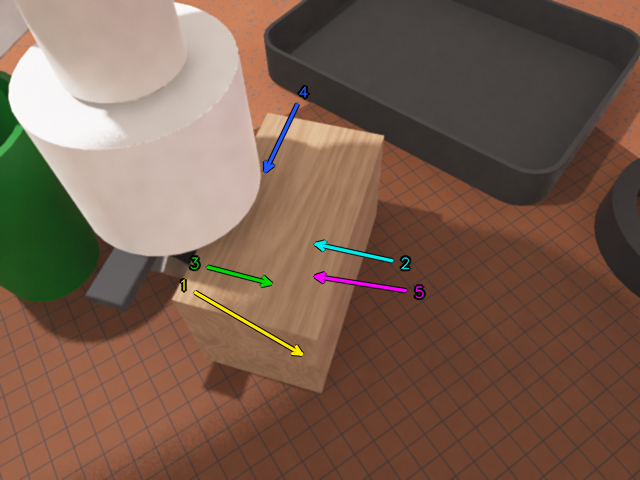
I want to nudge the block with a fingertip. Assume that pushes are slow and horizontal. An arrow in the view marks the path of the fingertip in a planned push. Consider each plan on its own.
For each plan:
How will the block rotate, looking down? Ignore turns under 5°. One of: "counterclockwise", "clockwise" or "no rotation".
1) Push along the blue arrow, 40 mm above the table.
counterclockwise
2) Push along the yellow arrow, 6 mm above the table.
counterclockwise
